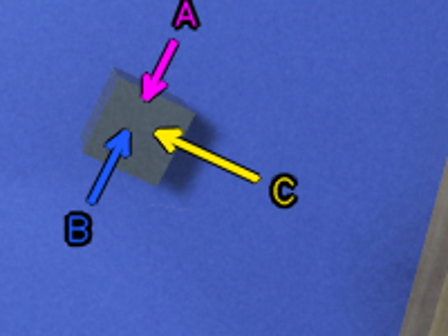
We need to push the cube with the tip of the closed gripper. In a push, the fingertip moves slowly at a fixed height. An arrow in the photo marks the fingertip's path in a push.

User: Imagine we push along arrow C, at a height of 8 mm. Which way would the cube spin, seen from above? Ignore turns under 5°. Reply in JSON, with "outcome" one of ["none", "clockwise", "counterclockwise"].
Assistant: {"outcome": "none"}
